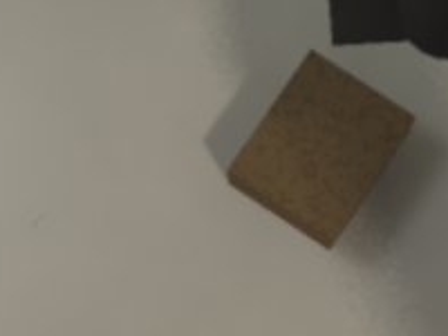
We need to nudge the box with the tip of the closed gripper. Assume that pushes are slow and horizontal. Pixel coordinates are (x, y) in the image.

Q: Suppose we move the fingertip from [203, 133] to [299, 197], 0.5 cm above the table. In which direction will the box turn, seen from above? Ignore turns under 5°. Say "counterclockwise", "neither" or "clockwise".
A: counterclockwise
